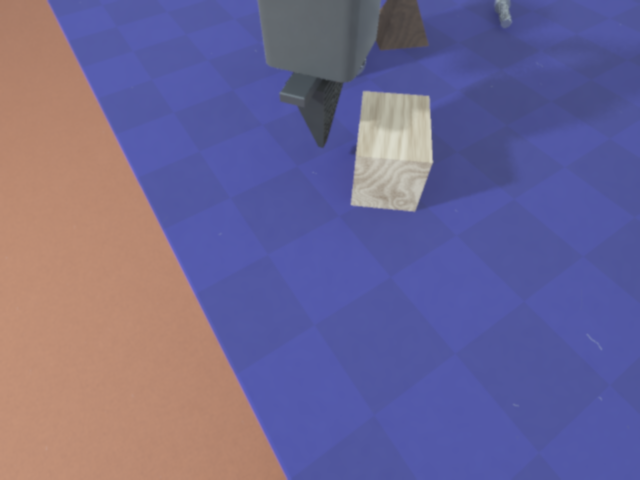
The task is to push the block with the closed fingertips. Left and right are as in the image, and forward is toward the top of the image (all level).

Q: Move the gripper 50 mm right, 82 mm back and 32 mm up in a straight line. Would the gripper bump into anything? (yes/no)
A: yes
